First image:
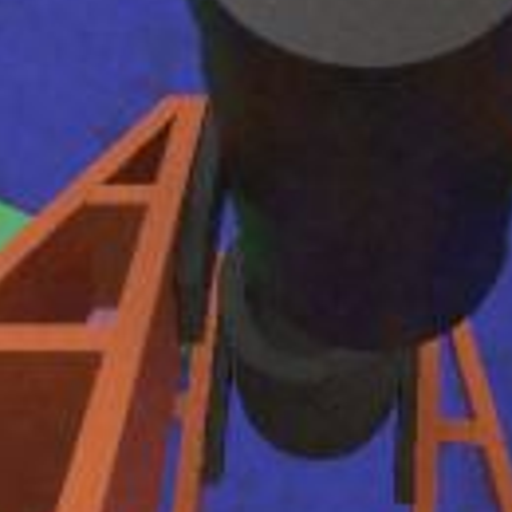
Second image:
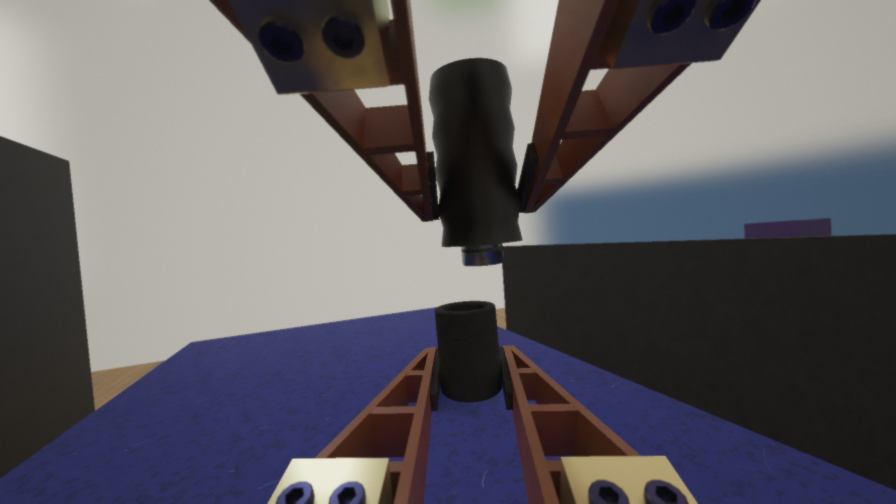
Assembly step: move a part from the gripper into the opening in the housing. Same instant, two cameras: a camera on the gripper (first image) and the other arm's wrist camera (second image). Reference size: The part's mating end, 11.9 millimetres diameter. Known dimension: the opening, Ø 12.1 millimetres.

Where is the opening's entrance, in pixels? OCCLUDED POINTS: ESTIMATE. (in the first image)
[308, 286]
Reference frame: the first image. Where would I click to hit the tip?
[374, 234]
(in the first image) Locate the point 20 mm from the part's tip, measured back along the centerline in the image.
[372, 135]
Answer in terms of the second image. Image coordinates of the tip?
[483, 263]
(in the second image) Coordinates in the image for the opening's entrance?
[464, 306]
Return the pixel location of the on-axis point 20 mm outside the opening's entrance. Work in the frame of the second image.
[458, 236]
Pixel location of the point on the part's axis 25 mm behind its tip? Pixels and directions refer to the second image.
[476, 175]
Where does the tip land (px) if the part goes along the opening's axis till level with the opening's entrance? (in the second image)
[486, 304]
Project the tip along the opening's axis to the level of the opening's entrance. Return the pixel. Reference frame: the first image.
[375, 285]
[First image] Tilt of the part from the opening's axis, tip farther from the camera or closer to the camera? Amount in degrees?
2° farther
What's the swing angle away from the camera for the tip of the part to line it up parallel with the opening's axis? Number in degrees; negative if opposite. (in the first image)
-2
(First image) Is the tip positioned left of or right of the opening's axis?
Right
